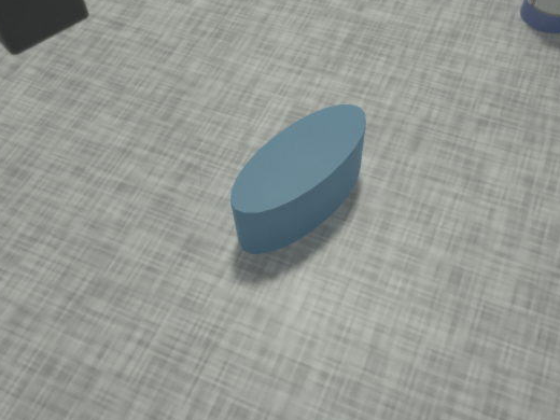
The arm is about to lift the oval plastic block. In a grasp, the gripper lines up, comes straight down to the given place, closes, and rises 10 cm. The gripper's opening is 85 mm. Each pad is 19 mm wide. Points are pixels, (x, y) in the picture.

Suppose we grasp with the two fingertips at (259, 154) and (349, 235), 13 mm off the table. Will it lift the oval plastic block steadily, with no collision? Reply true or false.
true
